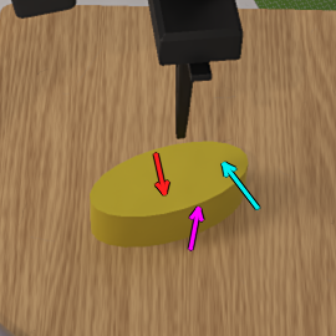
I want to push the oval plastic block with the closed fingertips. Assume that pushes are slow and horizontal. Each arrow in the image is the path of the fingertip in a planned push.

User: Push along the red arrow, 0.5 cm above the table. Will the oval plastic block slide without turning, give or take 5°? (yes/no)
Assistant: yes
